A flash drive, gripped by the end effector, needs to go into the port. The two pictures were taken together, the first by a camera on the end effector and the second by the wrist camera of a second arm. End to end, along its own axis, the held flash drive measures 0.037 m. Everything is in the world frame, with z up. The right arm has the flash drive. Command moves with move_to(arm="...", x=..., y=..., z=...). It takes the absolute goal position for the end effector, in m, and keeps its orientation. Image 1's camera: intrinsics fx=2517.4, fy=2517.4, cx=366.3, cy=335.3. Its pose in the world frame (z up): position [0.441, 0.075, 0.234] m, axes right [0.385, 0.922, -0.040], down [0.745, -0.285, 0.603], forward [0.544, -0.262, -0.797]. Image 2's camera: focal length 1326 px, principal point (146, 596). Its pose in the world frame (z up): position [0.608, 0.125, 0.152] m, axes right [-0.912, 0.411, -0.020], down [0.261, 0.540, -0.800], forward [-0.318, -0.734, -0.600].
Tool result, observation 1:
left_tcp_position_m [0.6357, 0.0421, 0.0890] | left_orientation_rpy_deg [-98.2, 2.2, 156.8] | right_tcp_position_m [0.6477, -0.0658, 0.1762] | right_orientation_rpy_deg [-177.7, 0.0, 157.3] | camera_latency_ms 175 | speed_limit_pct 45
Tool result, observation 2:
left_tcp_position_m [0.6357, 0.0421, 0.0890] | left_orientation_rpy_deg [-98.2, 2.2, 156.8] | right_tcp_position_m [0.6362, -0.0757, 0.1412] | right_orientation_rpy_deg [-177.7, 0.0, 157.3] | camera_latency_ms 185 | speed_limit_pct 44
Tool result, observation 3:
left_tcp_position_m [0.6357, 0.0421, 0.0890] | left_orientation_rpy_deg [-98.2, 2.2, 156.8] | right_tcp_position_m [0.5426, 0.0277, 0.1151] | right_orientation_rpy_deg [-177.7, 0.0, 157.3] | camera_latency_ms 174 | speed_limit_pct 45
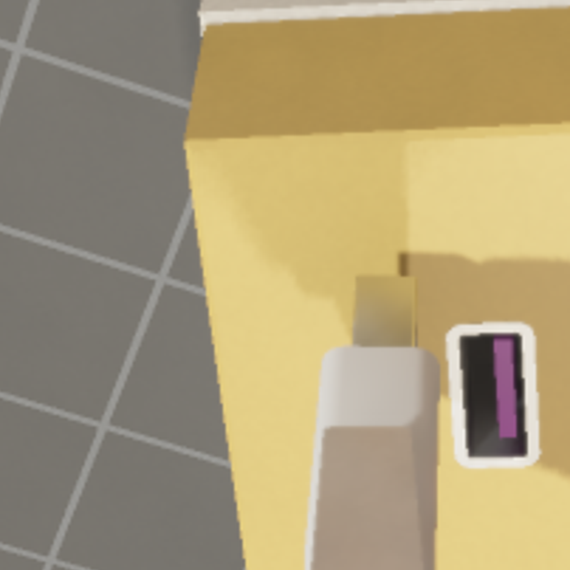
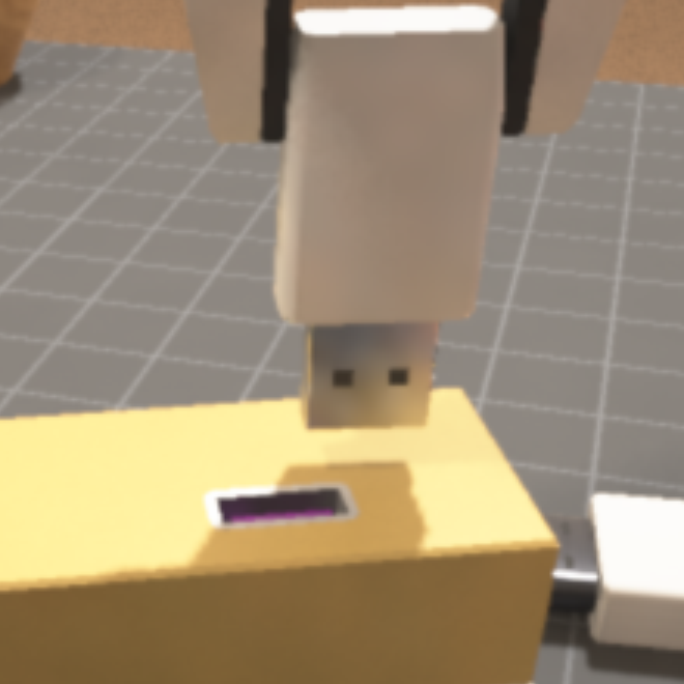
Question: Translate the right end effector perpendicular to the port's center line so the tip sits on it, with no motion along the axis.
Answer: move_to(arm="right", x=0.5538, y=0.0319, z=0.1151)
